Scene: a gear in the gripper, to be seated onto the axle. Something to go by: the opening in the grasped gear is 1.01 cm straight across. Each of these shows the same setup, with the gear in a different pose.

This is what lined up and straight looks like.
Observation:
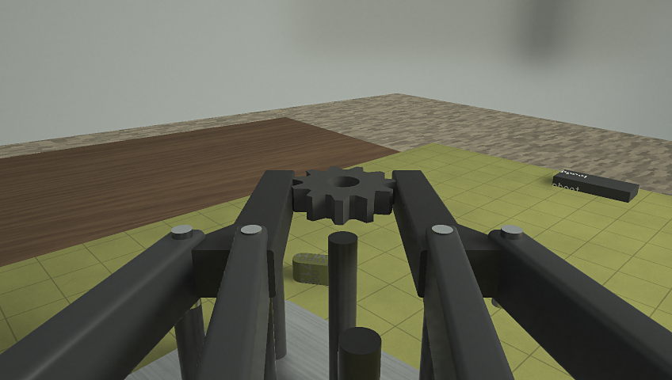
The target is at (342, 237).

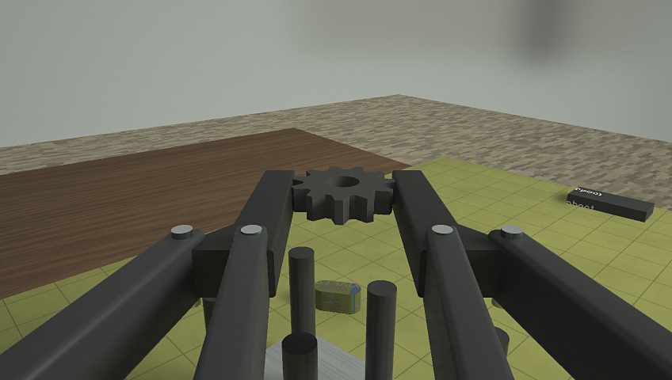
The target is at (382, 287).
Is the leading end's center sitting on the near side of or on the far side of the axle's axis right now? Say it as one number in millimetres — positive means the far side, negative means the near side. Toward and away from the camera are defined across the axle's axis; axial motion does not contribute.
5.7
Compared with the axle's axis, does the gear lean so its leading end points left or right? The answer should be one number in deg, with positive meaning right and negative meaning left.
0
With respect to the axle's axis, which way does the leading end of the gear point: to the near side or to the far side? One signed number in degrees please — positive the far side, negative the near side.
0
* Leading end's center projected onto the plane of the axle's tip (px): (342, 277)

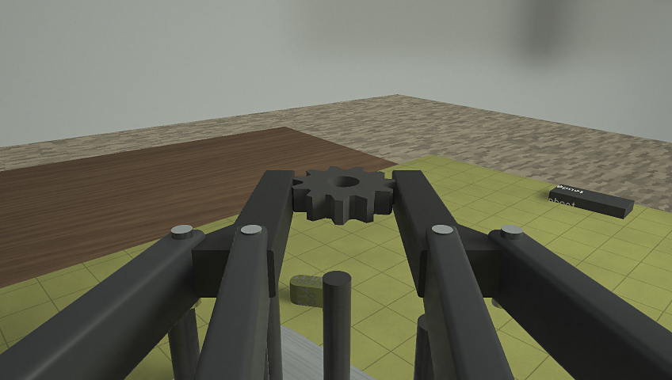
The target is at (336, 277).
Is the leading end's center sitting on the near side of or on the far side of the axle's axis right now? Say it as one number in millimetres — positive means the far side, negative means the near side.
1.5
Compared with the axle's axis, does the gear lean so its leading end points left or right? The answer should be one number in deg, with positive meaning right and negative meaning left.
0
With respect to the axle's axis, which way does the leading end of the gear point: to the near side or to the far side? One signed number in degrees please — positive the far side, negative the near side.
0
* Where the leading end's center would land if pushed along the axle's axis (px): (342, 275)

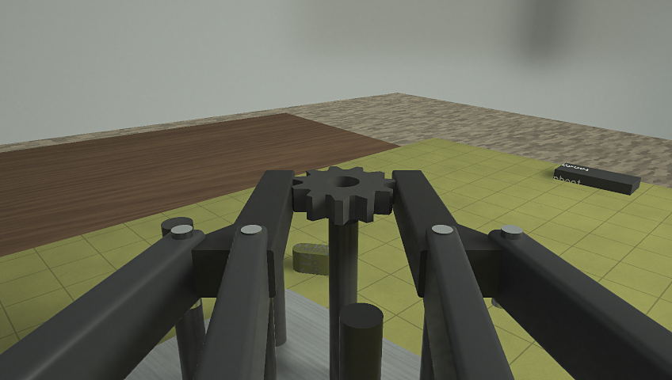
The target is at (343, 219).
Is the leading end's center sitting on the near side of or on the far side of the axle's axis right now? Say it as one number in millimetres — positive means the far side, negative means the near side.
-0.2
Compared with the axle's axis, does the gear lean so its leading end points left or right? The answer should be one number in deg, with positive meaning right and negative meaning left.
0
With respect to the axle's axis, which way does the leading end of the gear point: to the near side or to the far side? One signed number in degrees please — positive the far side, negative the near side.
0
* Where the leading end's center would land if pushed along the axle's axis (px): (342, 219)

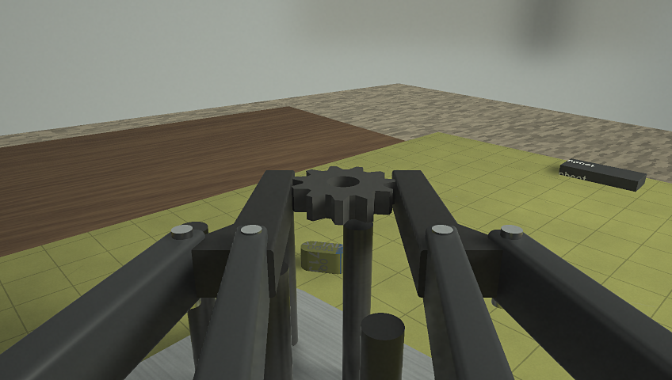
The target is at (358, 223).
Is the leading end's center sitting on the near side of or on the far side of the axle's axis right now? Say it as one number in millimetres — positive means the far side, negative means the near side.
0.3
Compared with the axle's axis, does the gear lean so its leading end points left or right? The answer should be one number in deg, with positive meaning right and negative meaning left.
0
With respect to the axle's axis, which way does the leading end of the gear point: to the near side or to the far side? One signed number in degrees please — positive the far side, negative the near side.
-1
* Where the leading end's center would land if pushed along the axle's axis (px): (342, 223)
